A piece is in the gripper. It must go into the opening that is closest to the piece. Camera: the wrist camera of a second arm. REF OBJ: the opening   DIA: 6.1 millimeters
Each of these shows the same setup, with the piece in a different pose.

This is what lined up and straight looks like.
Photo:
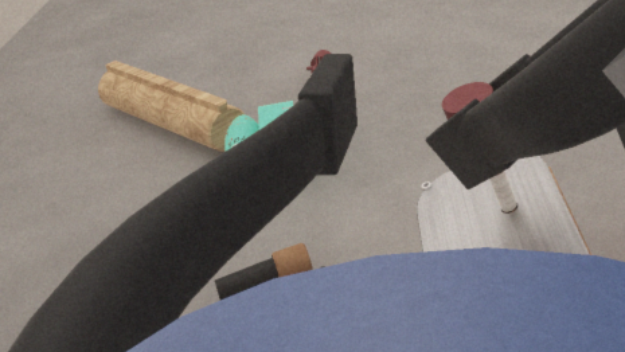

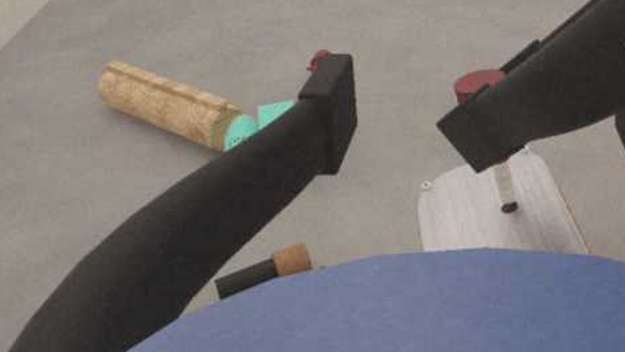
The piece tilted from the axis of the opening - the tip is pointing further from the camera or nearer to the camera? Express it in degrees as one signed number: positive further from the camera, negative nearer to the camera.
-4.3

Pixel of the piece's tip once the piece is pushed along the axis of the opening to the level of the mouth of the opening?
(510, 203)

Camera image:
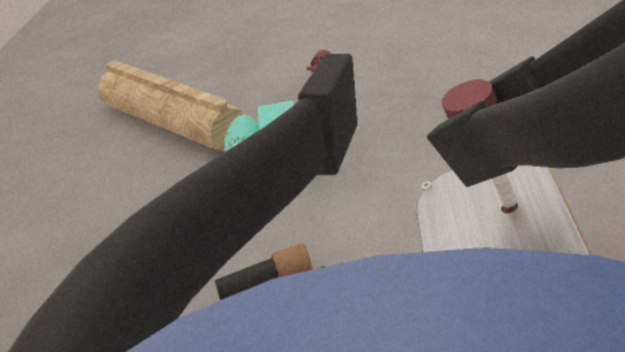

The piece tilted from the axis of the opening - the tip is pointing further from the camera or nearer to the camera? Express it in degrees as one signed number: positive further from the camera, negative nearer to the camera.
0.7

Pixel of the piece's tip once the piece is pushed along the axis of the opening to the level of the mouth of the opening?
(510, 203)

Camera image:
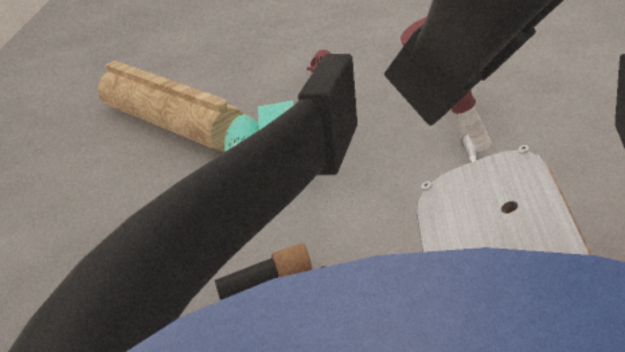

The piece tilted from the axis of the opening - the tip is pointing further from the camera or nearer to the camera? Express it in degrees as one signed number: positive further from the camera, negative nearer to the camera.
0.8

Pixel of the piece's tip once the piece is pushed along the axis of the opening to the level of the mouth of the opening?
(506, 206)
